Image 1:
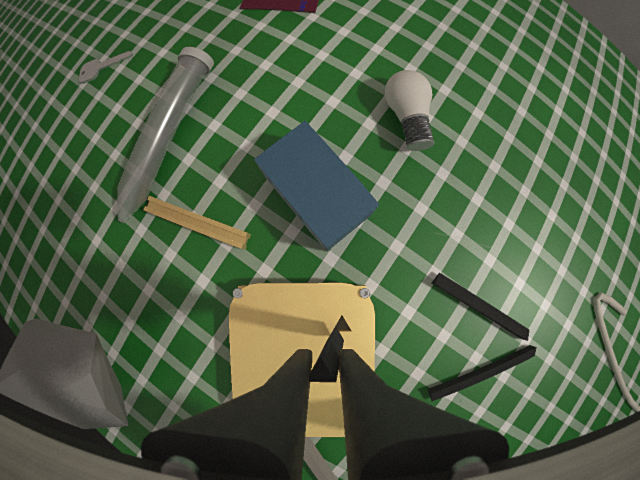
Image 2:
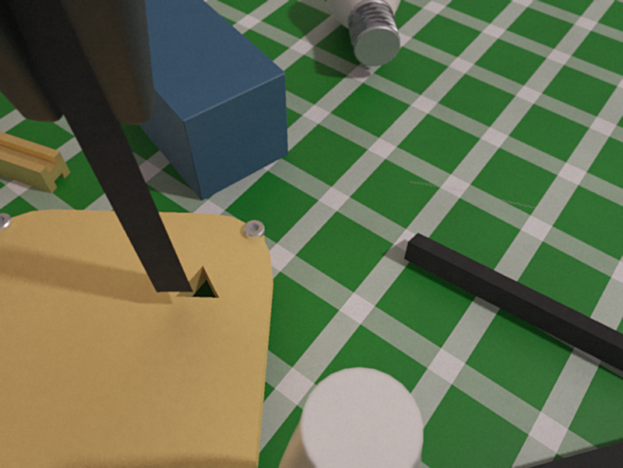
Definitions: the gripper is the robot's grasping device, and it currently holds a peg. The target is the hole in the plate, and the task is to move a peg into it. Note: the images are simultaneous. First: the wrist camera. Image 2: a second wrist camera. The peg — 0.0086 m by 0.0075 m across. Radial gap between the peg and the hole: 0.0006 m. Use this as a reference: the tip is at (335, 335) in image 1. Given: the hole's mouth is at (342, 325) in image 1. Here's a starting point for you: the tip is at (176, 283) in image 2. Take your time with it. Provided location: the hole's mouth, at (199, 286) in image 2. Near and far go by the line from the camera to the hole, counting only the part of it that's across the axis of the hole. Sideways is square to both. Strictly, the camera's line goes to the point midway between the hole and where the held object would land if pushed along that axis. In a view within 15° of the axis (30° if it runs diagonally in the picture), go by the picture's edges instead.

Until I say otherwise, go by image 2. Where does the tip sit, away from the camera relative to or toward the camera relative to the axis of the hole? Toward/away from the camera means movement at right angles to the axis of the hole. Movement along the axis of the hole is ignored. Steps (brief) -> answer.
Tip at (176, 283), hole at (199, 286)
Gap along the axis ≈ 7.2 mm
Pushed straight in, it lands at (182, 298)
Its miss has a component of 6.2 px toward the camera
Scale that way ≈ 3.48 px/mm
Offset = 6.2 / 3.48 = 1.8 mm
Final answer: Toward
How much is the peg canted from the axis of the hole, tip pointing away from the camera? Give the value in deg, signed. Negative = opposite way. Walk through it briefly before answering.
Tip at (176, 283)
50 mm back along its center line: (97, 111)
If it were straight, that would be at (119, 120)
The difference has a component of 15.1 px away from the camera
At about 4.07 px/mm, that's 15.1 / 4.07 = 3.7 mm
Its back end leans asin(3.7 / 50) = 4° that way, so its tip points toward the camera
Final answer: -4
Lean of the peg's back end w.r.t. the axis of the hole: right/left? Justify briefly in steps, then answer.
Tip at (176, 283)
50 mm back along its center line: (97, 111)
If it were straight, that would be at (119, 120)
The difference has a component of 18.6 px left
At about 6.4 px/mm, that's 18.6 / 6.4 = 2.9 mm
Its back end leans asin(2.9 / 50) = 3° that way, so its tip points right
Final answer: Left
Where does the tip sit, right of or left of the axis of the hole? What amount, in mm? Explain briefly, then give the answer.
Tip at (176, 283), hole at (199, 286)
Gap along the axis ≈ 7.2 mm
Pushed straight in, it lands at (182, 298)
Its miss has a component of 19.8 px left
Scale that way ≈ 4.22 px/mm
Offset = 19.8 / 4.22 = 4.7 mm
Final answer: 4.7 mm left
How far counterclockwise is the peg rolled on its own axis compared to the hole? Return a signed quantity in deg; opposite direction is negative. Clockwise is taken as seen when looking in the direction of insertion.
0
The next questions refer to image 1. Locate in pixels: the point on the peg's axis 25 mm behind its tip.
(332, 343)
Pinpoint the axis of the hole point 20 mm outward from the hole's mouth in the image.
(344, 332)
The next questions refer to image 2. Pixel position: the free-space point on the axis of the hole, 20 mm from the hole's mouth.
(185, 238)
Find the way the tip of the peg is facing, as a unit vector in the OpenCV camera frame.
[0.08, 0.63, 0.77]
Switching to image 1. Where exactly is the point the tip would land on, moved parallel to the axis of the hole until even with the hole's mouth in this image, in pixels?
(335, 332)
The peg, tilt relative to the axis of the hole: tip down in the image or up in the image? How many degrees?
2° down
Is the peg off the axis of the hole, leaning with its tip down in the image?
Yes
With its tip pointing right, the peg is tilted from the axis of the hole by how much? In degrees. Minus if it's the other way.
5
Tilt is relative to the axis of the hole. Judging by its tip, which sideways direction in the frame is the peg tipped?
Right
